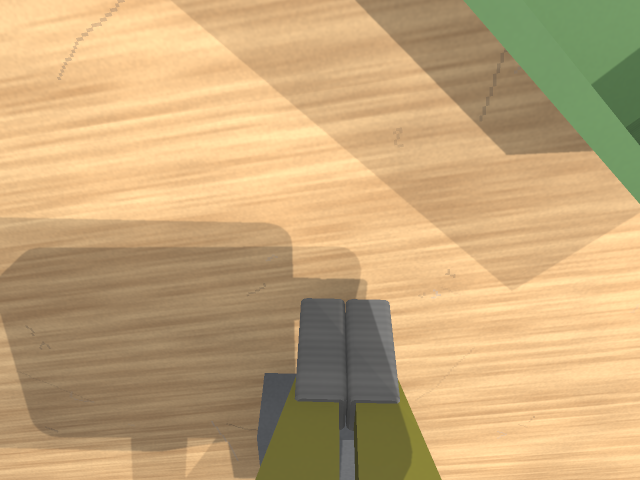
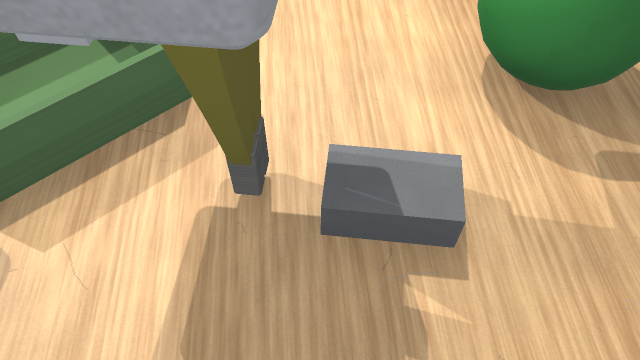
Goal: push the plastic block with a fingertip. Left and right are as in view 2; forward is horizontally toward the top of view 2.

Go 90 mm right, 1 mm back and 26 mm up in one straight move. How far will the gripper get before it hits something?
About 25 mm
